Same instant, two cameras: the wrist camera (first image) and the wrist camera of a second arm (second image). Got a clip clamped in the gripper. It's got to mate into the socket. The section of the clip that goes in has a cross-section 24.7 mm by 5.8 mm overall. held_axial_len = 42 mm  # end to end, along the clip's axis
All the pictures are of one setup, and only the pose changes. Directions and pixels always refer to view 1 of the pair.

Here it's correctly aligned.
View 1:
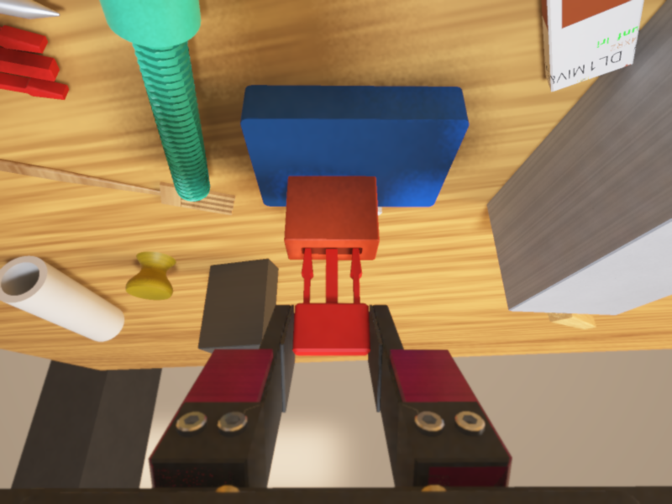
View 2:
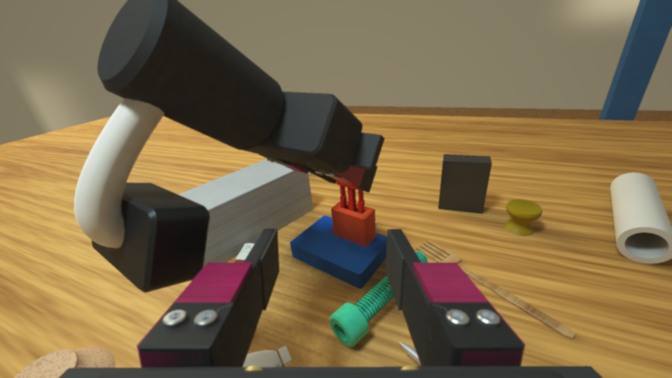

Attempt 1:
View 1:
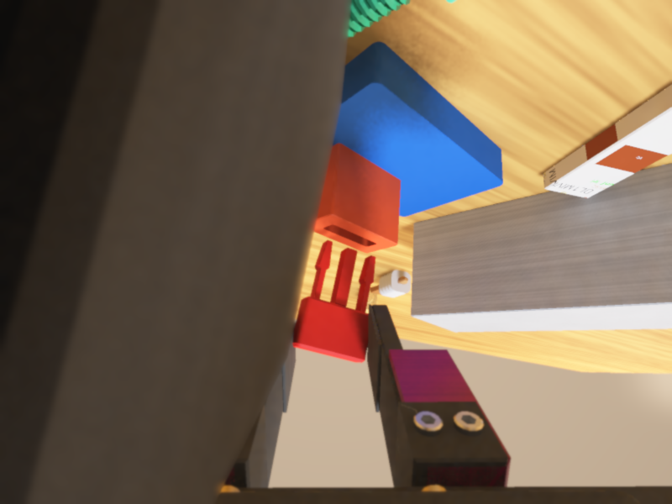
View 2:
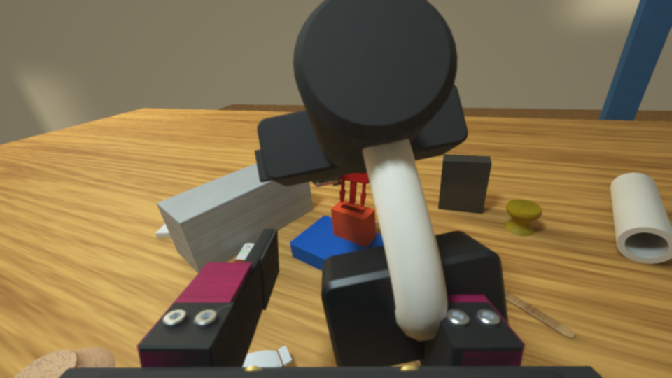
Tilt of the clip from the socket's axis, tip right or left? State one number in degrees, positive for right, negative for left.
6.1

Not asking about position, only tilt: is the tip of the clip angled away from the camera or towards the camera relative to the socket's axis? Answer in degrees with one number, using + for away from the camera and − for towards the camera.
0.6

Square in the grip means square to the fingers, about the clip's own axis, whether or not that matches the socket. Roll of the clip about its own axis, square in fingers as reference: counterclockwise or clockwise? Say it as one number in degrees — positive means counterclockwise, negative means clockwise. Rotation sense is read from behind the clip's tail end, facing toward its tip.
-22.8

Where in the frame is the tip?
(349, 250)

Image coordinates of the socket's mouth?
(350, 236)

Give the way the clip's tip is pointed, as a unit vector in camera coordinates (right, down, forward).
[0.20, -0.92, 0.33]

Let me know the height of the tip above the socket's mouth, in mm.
6.1

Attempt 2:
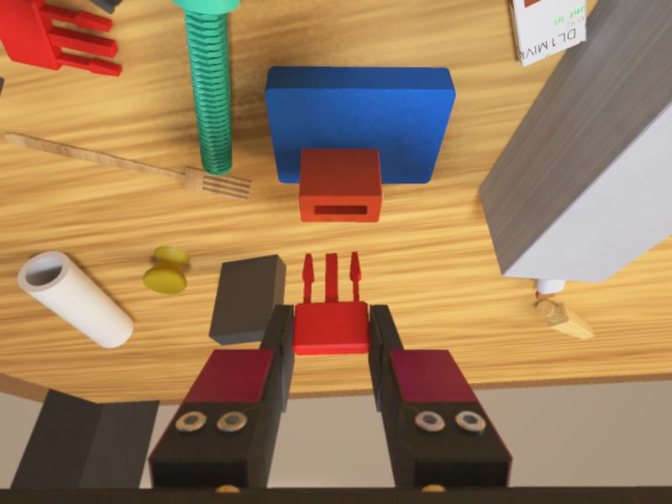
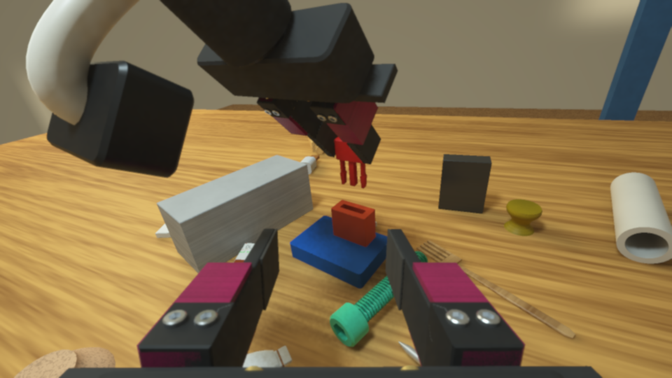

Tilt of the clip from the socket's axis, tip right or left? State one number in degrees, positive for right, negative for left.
0.0

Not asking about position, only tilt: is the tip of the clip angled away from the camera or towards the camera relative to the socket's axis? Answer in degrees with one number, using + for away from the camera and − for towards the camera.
1.0

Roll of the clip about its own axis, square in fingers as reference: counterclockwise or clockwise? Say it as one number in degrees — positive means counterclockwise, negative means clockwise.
4.7

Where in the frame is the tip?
(331, 256)

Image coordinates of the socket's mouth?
(340, 210)

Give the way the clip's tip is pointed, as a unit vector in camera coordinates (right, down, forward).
[0.00, -0.82, 0.57]

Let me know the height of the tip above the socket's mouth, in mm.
26.9

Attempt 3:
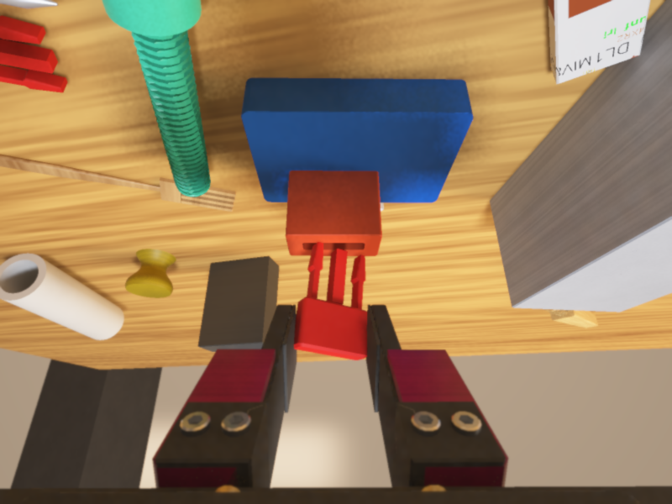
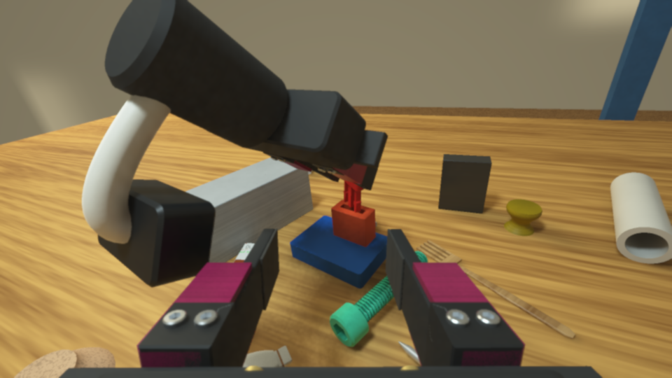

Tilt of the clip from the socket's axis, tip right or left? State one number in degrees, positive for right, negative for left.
4.9

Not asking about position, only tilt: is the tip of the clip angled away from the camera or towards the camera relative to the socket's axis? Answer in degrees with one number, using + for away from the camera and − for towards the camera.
-0.1

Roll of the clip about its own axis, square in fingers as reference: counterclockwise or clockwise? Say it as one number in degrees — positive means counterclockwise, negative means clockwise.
-26.6

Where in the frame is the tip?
(339, 251)

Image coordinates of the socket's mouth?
(333, 246)

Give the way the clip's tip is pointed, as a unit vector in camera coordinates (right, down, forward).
[0.08, -0.90, 0.43]

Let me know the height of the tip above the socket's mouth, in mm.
1.1
